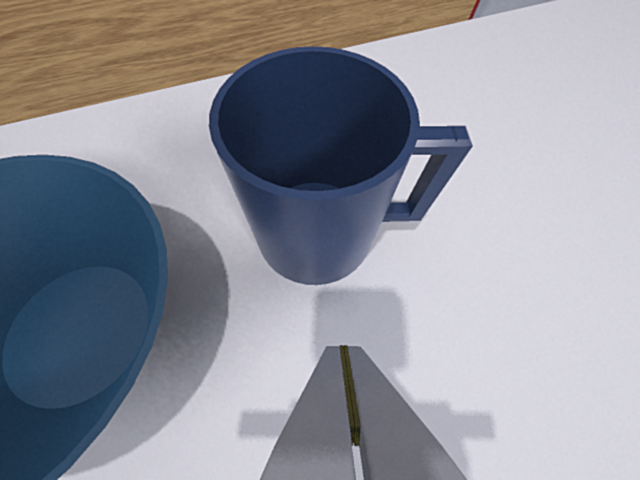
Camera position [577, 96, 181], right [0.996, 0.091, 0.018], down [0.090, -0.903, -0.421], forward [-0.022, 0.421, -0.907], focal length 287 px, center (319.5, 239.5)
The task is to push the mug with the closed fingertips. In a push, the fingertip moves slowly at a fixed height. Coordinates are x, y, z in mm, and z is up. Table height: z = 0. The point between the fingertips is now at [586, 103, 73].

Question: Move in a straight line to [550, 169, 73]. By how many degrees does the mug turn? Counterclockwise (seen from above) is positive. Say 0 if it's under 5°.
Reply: -23

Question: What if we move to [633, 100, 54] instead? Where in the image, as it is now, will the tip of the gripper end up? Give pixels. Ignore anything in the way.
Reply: [452, 375]

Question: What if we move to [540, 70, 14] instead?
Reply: [234, 421]

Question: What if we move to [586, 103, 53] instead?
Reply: [338, 356]

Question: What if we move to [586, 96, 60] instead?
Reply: [338, 374]

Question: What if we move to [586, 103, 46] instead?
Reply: [337, 356]

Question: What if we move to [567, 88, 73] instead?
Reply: [282, 393]

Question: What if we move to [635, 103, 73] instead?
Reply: [480, 365]

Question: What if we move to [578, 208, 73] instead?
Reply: [337, 130]
